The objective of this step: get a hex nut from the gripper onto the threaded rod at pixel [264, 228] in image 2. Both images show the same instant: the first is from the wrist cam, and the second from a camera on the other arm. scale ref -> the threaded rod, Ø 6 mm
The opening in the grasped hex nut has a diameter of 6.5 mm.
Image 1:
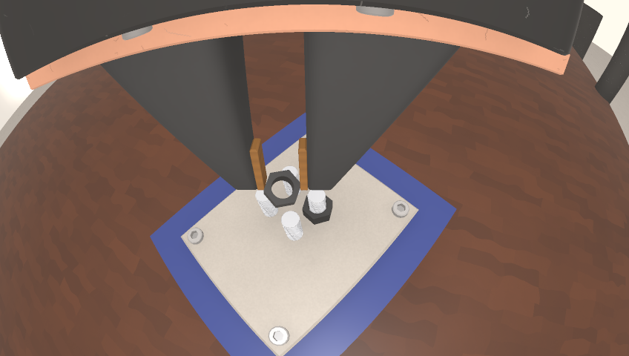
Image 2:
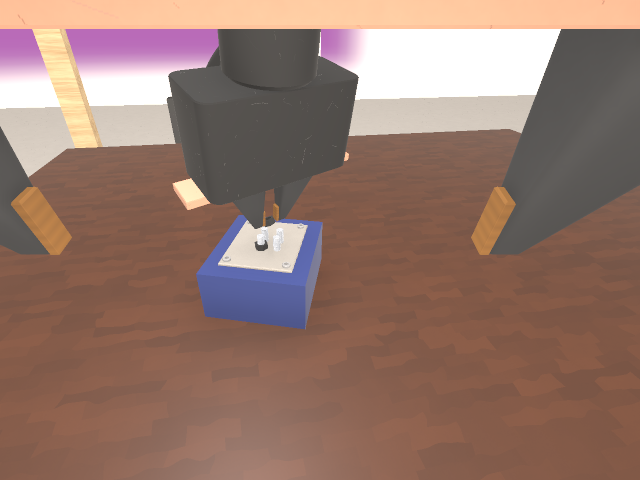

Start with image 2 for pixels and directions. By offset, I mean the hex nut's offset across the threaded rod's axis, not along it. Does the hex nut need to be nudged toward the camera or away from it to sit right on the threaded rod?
Away from it

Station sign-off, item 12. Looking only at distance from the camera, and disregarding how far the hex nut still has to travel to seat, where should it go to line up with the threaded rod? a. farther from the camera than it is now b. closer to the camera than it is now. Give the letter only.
a

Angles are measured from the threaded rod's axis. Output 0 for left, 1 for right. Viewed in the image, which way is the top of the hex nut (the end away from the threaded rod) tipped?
0

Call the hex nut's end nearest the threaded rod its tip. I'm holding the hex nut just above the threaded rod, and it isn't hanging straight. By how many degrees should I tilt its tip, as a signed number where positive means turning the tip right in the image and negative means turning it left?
-20°

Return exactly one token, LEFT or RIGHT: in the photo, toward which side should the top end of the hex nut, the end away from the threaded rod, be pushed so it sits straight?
RIGHT

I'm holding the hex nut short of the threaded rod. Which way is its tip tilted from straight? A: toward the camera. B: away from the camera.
A

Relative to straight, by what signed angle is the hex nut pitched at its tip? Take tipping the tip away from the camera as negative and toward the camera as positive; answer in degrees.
+10°

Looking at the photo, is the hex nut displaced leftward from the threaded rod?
No

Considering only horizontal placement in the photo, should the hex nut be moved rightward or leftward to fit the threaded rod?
It should be moved leftward.
